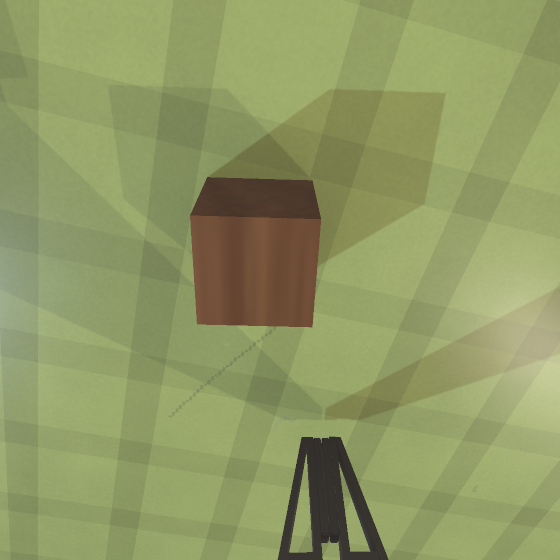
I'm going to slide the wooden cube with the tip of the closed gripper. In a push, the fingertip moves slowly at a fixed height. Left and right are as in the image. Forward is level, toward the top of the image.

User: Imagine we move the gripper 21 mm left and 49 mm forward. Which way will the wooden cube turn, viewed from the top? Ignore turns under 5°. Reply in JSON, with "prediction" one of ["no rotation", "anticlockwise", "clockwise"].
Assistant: {"prediction": "clockwise"}

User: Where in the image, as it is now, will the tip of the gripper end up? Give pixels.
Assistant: (231, 274)

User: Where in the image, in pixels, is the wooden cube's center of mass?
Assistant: (257, 248)

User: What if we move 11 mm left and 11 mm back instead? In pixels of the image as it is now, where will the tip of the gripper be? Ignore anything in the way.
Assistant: (279, 471)

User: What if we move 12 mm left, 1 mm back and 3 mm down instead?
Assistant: (273, 435)
